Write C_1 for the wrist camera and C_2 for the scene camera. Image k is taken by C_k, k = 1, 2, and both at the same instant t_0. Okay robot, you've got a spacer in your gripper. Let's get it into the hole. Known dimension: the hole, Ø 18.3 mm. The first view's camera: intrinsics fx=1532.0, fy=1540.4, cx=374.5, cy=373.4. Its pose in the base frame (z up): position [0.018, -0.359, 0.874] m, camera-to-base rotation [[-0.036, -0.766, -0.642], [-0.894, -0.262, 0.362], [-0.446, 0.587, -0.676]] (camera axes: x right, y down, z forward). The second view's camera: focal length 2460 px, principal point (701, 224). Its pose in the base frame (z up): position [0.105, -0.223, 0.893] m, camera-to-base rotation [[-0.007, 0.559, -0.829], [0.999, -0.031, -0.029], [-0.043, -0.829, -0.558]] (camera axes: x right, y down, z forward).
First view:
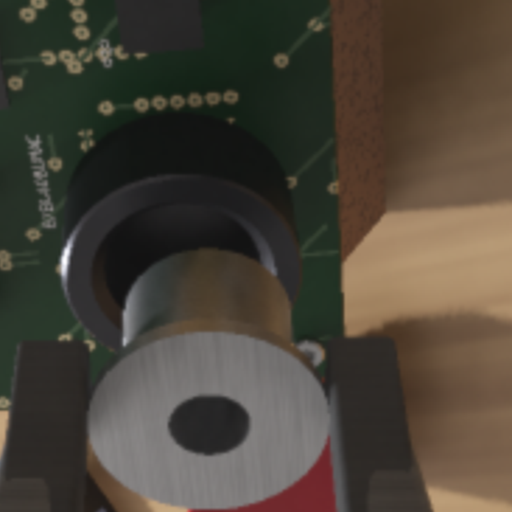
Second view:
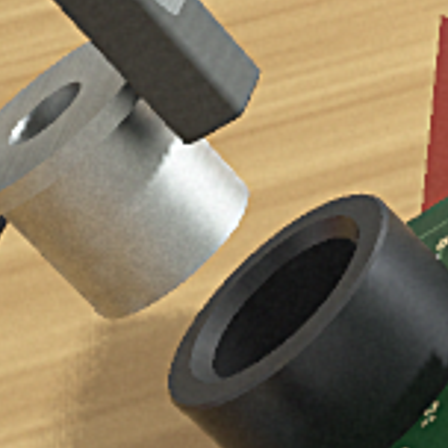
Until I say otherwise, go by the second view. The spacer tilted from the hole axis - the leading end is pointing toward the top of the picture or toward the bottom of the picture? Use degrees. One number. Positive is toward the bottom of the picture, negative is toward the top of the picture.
+2

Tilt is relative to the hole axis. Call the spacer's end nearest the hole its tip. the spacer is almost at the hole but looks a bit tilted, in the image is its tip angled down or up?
its tip is angled down.

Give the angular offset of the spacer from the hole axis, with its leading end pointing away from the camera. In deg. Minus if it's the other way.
+1
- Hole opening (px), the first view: (183, 277)
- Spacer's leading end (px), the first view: (208, 315)
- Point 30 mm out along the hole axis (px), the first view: (194, 454)
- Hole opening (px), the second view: (274, 296)
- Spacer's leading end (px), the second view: (172, 249)
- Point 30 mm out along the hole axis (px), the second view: (52, 78)
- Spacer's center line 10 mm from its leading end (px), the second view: (101, 173)
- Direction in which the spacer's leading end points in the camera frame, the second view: [0.56, 0.70, 0.44]
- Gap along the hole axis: 10.8 mm
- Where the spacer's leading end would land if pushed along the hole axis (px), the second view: (250, 324)
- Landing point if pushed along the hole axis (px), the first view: (203, 258)
